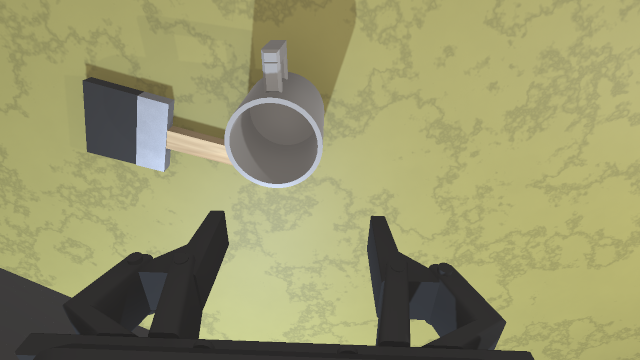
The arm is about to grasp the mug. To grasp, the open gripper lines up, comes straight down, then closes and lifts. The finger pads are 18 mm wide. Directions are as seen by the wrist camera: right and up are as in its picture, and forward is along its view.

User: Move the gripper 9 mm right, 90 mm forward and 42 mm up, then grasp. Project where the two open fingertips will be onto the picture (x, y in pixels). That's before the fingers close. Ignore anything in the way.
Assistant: (275, 147) and (362, 150)

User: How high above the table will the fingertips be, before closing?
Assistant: 83 mm

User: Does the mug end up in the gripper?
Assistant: No.

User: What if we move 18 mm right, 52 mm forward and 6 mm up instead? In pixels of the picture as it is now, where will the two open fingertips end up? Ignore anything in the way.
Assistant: (283, 204) and (387, 208)
